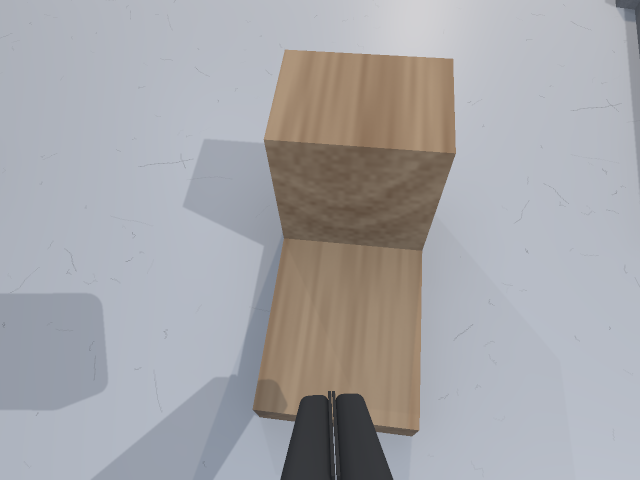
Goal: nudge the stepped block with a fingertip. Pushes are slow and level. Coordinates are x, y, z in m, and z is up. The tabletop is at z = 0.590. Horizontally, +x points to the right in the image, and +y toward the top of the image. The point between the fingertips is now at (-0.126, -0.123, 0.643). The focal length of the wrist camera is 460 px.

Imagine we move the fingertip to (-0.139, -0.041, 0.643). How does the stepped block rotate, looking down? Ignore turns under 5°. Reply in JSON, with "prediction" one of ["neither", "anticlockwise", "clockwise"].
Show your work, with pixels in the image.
The push goes from (332, 408) to (288, 149).
In the image, it goes mostly up.
The center of mass is at (354, 215). Projected to the push's height, it's at (356, 175).
The push's line passes left of the center of mass.
Pushing up, left of the center of mass, turns it clockwise.
Answer: {"prediction": "clockwise"}

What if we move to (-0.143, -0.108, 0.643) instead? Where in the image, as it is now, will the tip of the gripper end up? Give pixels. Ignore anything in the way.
(266, 348)

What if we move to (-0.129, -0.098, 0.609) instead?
(323, 347)
